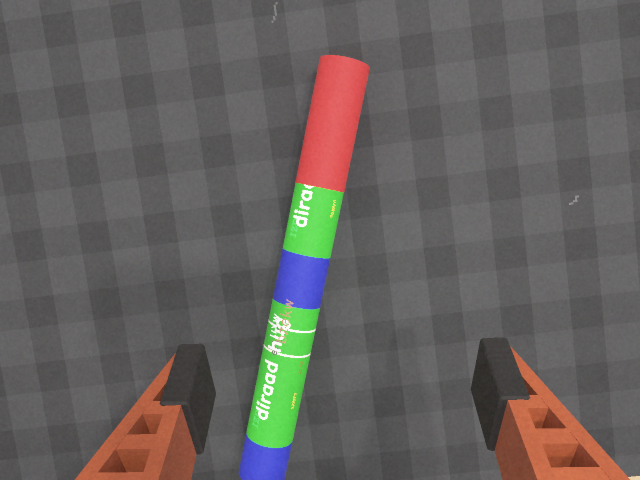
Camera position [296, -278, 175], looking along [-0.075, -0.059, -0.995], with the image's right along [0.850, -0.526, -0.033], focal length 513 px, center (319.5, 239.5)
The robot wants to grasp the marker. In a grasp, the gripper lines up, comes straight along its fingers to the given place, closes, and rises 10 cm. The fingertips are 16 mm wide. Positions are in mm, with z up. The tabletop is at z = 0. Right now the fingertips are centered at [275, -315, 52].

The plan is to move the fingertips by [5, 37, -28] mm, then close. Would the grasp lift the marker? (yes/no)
no
